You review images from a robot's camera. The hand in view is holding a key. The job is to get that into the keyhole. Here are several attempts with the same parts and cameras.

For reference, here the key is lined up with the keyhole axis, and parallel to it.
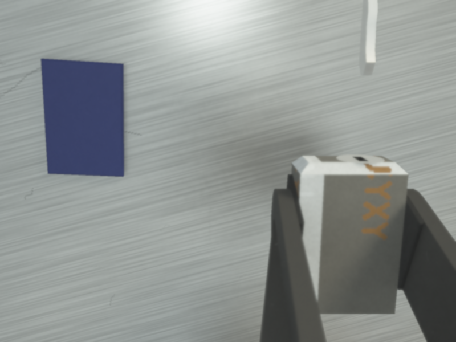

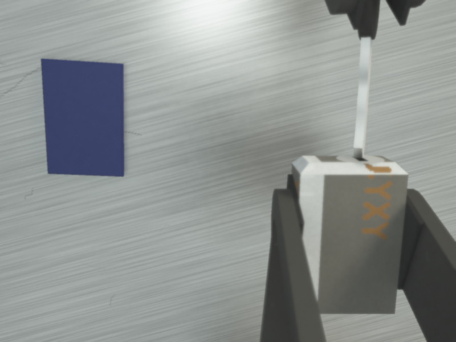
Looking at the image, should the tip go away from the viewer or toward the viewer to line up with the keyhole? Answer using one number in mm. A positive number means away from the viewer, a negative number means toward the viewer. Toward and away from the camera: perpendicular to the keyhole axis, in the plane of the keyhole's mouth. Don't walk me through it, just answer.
-1
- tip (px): [358, 157]
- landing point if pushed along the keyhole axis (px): [358, 157]

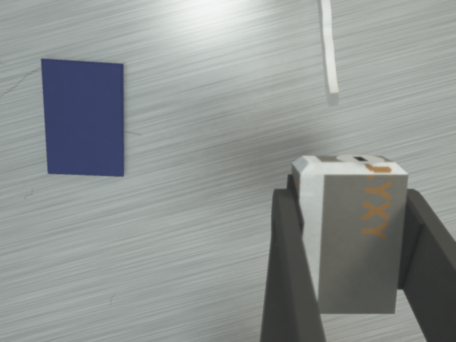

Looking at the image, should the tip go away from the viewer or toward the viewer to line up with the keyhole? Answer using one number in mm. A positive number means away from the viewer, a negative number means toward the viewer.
-3
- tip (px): [333, 105]
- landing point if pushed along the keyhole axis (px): [330, 155]

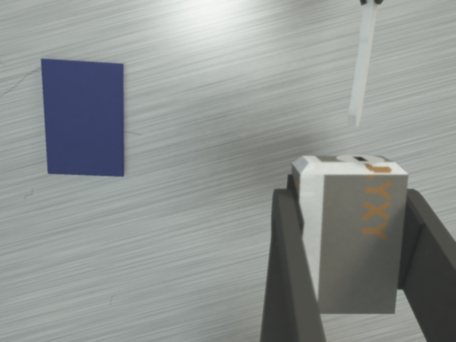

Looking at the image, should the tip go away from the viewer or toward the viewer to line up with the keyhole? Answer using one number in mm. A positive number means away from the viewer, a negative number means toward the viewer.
1
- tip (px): [352, 126]
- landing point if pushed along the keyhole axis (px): [350, 159]

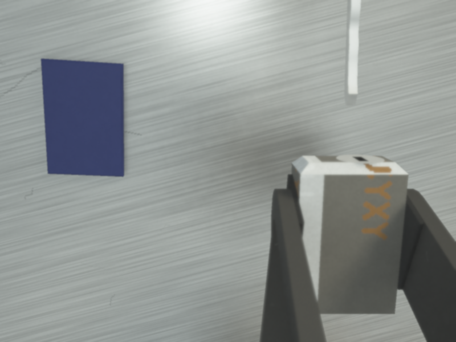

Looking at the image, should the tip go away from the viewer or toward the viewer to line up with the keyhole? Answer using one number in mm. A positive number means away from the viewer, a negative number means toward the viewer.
-1
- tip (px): [350, 105]
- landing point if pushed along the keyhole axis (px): [347, 157]

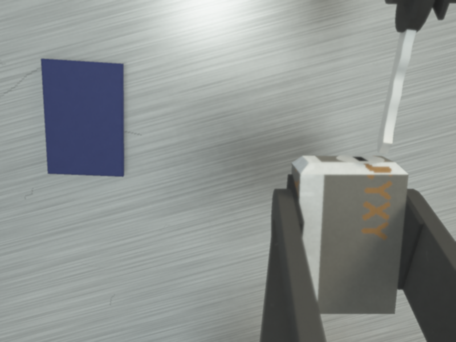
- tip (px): [382, 152]
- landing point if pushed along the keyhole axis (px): [381, 159]

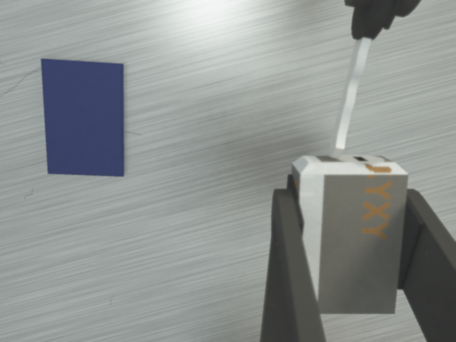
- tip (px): [334, 157]
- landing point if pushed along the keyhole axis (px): [334, 158]

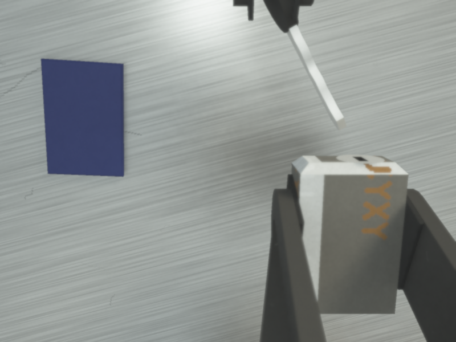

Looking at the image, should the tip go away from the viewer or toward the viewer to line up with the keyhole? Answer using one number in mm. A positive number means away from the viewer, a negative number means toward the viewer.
-6
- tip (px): [342, 128]
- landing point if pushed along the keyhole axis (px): [340, 153]
